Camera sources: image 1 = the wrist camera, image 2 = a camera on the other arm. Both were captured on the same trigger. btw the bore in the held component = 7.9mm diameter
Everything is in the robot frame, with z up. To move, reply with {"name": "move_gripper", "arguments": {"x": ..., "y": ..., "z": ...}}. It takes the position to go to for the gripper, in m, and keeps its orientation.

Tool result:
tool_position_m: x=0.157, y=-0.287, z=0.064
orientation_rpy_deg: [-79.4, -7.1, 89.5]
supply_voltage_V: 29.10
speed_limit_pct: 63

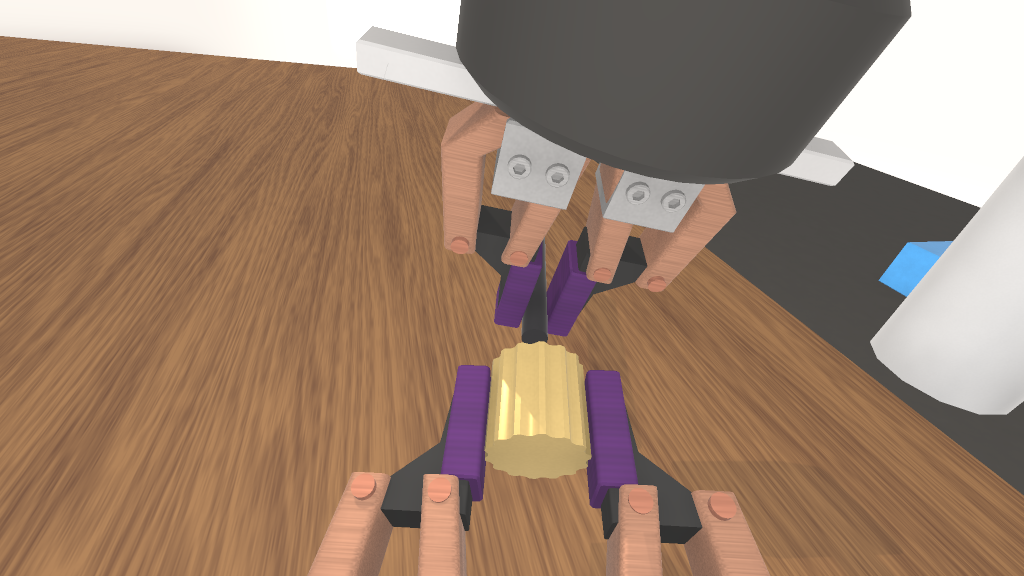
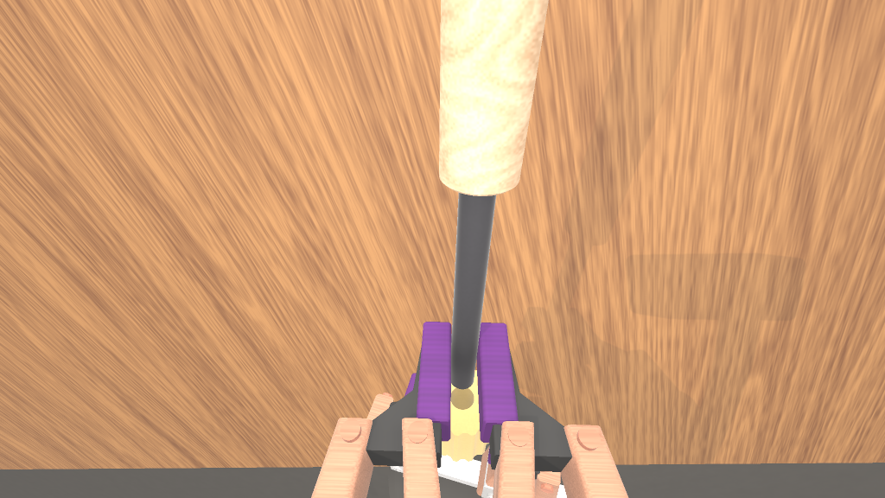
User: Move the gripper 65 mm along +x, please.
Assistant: {"name": "move_gripper", "arguments": {"x": 0.222, "y": -0.287, "z": 0.064}}
